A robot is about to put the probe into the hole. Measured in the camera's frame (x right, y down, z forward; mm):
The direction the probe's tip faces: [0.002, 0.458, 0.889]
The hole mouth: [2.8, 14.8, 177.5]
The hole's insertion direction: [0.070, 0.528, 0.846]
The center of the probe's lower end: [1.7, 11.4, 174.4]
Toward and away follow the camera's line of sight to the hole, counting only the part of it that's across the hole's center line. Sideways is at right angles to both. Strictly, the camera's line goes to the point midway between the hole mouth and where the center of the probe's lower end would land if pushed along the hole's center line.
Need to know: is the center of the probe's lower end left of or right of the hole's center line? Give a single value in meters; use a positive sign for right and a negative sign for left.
-0.001
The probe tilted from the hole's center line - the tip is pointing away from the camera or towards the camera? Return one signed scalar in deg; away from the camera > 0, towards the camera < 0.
5
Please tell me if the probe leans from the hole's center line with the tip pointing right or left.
Left
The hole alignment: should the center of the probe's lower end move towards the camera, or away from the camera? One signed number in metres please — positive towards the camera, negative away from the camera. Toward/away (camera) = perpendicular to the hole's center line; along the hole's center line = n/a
0.001
